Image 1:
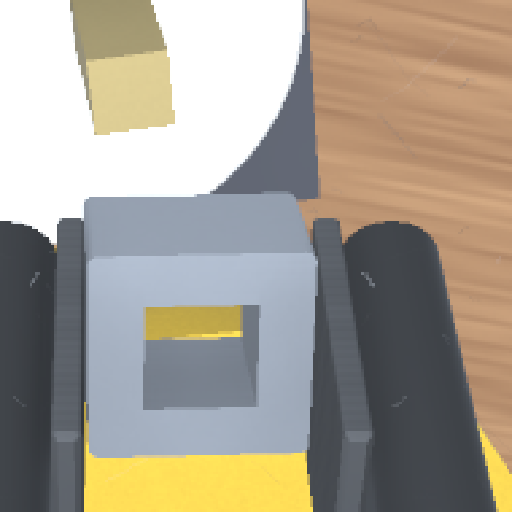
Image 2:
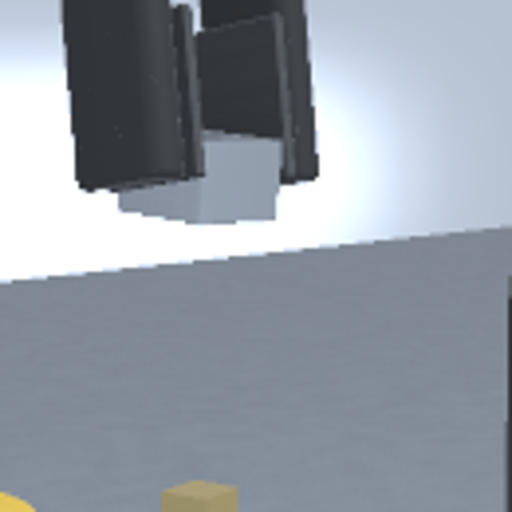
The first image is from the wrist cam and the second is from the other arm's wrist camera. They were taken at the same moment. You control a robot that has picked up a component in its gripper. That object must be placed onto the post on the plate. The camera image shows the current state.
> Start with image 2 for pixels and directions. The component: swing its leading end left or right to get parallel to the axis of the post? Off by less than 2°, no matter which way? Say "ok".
right

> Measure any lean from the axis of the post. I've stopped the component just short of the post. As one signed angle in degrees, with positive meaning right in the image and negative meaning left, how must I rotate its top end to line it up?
-5°

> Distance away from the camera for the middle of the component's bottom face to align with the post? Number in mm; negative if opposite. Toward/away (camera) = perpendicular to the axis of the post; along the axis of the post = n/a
+0.1

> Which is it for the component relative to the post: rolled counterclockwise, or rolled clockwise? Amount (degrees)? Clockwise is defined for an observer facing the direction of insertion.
clockwise, 6°

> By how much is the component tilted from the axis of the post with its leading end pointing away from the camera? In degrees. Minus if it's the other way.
0

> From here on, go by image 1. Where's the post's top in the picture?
[131, 93]

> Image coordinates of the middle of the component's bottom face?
[188, 290]

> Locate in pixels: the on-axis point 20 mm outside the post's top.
[154, 171]

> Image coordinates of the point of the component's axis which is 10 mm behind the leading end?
[198, 342]

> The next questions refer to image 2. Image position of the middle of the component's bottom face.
[196, 216]

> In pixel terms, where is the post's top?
[200, 489]

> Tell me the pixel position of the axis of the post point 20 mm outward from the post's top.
[198, 369]

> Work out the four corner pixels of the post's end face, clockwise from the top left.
[161, 491], [194, 479], [238, 487], [206, 499]

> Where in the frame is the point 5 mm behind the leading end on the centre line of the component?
[198, 184]

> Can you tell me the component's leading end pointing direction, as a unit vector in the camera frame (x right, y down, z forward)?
[-0.07, 0.98, 0.20]

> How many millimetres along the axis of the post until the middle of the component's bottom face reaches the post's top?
44.9 mm

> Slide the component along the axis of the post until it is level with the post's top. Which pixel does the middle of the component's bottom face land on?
[201, 489]

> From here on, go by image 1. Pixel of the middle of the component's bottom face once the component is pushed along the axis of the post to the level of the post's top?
[131, 91]
